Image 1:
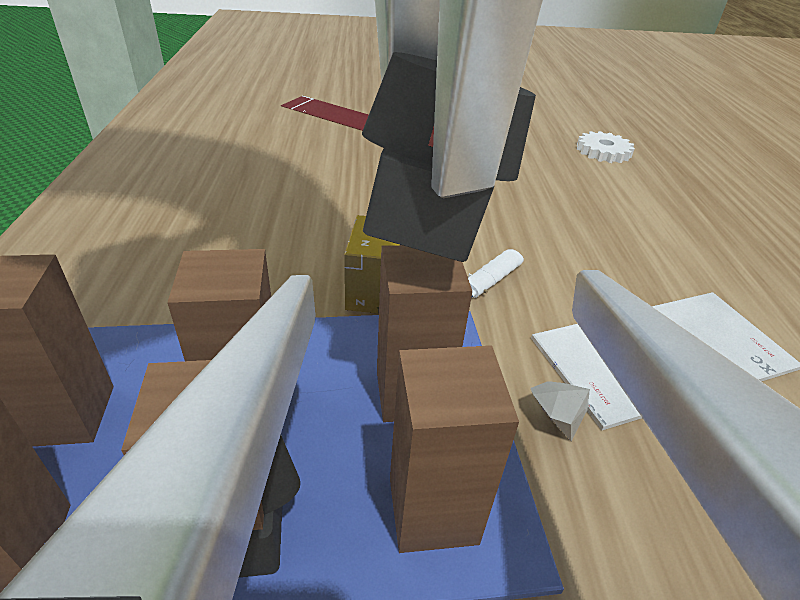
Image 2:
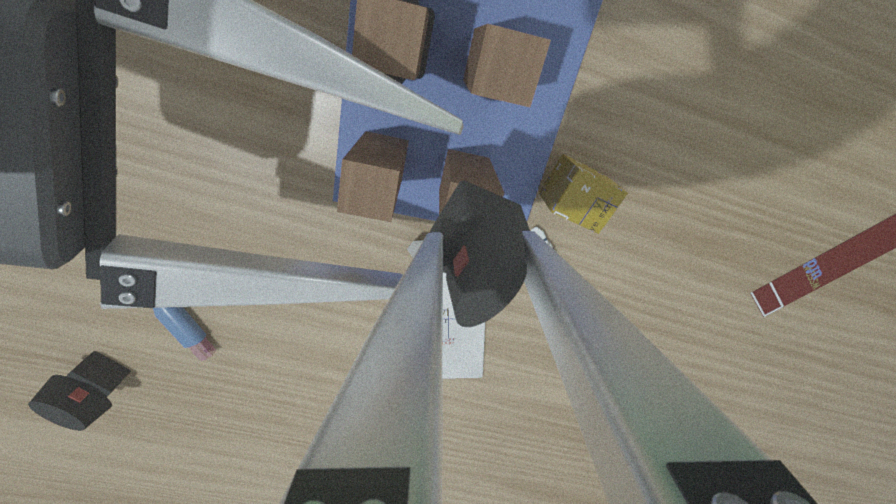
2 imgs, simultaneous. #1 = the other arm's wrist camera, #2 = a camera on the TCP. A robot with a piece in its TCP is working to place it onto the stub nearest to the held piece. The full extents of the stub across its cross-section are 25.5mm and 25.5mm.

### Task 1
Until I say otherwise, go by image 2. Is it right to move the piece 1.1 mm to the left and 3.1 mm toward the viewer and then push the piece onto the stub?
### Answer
No. That move goes the wrong way. Swing the piece's tail end 13° toward the viewer, pivoting on its leading end. Twist it 15° anticlockwise, as seen from its tail end. Shift the piece 1.1 mm to the left and 3.1 mm away from the viewer. Then slide it straight on.

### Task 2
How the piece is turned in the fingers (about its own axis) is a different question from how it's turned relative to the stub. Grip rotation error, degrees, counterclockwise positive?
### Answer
-28°

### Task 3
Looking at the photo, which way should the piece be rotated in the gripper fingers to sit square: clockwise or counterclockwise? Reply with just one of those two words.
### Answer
counterclockwise
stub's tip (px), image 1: (424, 267)
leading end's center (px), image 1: (418, 226)
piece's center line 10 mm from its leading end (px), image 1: (427, 196)
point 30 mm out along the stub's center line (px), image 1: (433, 182)
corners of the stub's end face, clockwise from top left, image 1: (381, 245), (455, 243), (472, 291), (389, 294)
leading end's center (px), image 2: (474, 219)
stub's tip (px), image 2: (471, 212)
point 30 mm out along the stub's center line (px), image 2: (476, 241)
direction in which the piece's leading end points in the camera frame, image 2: [-0.06, -0.65, 0.75]
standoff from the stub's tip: 15.6 mm
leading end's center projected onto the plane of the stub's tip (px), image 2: (472, 206)
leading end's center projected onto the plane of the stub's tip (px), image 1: (415, 268)

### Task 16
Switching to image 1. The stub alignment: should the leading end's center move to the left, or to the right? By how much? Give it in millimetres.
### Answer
3.1 mm right

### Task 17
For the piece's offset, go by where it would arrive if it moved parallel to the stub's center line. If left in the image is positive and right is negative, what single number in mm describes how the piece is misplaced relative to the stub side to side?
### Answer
+3.1 mm
